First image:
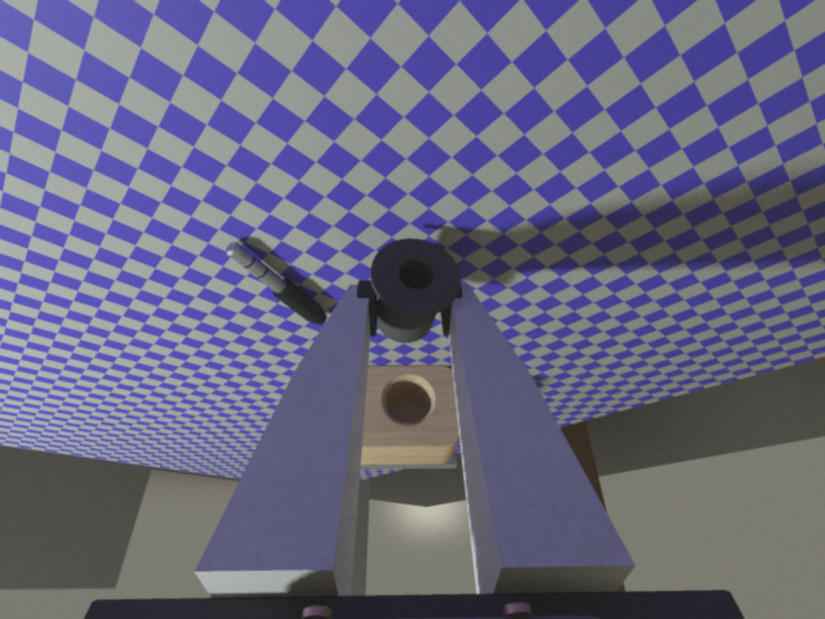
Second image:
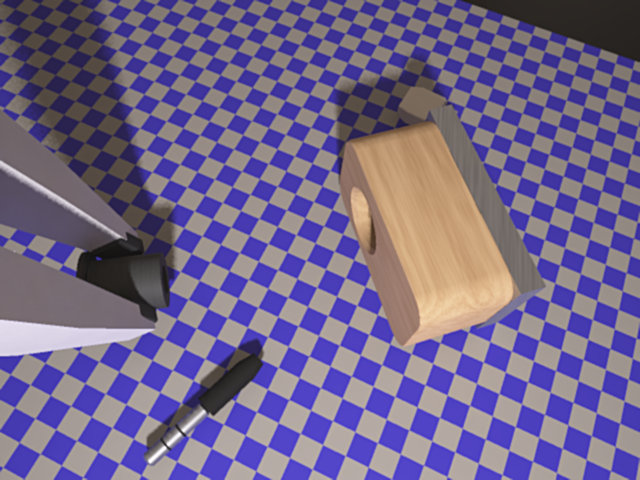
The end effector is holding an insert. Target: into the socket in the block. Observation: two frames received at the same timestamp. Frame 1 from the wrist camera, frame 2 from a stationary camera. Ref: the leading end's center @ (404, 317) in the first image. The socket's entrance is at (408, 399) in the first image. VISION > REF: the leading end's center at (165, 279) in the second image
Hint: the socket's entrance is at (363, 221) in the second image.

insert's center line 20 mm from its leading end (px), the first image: (411, 291)
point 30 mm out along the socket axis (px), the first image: (408, 378)
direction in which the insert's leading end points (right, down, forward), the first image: [-0.15, 0.50, 0.85]
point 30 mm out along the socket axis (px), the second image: (300, 237)
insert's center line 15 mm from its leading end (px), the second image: (128, 284)
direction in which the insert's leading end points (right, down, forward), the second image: [0.98, -0.12, 0.14]
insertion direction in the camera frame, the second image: [0.95, -0.26, 0.15]
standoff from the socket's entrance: 91.0 mm
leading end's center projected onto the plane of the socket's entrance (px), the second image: (364, 226)
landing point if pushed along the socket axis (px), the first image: (404, 398)
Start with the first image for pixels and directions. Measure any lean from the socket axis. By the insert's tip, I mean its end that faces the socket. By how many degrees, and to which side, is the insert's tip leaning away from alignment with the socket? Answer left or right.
8 degrees, left
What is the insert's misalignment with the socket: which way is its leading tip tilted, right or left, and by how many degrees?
Left, 8 degrees
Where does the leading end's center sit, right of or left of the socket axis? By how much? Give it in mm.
2.5 mm left
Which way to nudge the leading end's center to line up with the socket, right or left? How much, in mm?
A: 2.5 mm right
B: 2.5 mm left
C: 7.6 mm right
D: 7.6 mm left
A
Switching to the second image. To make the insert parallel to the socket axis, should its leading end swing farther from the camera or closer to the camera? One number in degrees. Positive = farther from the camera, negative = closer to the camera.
1
